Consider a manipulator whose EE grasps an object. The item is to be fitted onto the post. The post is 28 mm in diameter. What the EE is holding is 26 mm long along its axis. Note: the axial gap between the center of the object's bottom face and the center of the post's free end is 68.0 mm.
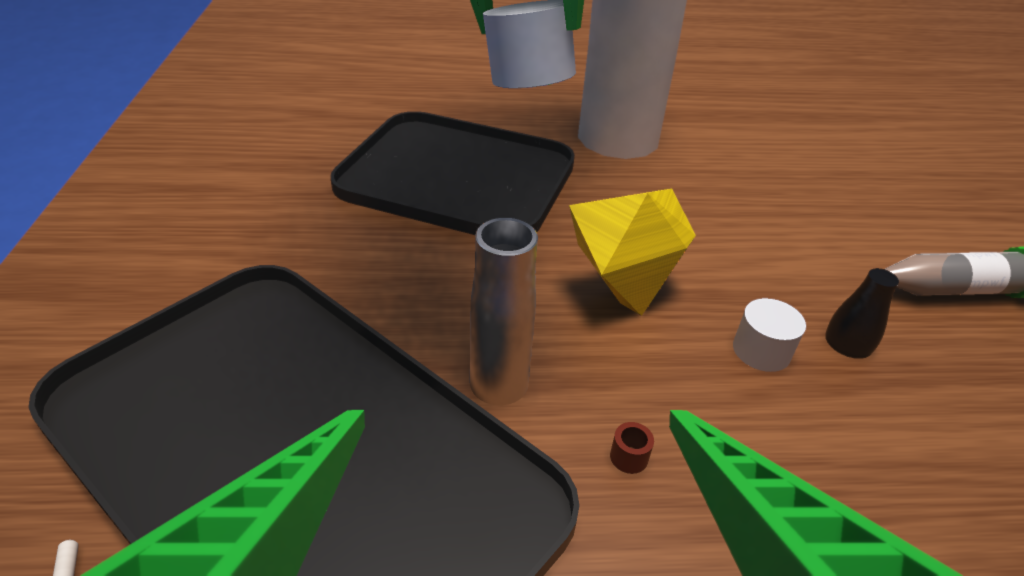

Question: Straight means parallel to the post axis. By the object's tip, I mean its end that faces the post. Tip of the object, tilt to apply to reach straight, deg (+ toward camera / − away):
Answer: -12.0°
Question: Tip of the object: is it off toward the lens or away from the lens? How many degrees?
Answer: Toward the lens, 12.0°
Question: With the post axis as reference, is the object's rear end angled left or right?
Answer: left
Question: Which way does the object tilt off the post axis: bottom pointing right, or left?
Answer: right
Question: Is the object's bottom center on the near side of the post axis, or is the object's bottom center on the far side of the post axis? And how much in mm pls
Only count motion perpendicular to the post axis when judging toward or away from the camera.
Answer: 13.5 mm to the far side
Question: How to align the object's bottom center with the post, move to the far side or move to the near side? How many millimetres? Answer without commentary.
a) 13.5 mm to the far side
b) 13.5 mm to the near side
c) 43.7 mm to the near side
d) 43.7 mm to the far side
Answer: b
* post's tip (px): (506, 235)
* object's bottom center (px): (534, 77)
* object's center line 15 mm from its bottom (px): (529, 38)
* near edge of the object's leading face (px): (532, 87)
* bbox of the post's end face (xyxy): [476, 217, 536, 253]
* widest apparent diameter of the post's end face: 60 px
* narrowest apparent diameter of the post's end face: 36 px
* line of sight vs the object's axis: 78.2°
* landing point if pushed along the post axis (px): (523, 218)
